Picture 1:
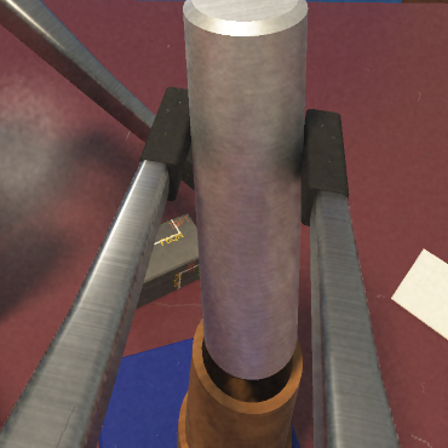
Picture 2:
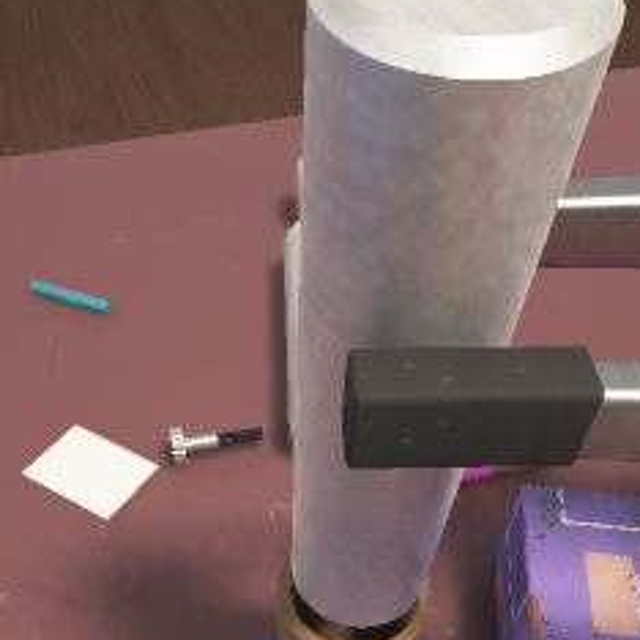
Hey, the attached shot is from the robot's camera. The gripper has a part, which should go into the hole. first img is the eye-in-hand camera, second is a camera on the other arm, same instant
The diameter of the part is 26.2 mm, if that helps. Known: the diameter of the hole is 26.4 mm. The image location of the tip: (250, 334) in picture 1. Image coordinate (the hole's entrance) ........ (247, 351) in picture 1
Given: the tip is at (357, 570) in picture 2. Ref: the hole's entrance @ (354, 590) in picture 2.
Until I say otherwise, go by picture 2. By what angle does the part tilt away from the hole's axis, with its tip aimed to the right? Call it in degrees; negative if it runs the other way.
-1
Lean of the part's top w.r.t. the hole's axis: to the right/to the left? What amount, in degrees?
1° right
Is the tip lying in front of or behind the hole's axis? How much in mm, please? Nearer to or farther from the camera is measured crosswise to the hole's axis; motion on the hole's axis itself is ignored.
0.0 mm
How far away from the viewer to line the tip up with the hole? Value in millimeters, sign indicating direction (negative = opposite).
0.0
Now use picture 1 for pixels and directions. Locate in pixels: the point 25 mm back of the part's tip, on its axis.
(249, 271)
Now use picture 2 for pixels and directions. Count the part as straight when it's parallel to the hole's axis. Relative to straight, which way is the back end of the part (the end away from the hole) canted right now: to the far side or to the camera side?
Camera side
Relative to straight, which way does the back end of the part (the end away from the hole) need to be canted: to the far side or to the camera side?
Far side
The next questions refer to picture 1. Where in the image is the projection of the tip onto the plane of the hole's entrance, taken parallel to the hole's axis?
(247, 351)
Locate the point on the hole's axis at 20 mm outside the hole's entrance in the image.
(255, 304)
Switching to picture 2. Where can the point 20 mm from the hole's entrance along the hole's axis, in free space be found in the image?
(362, 532)
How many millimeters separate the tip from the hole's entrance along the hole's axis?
7.5 mm
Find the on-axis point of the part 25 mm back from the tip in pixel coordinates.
(369, 502)
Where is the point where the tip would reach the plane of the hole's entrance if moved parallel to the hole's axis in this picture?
(354, 590)
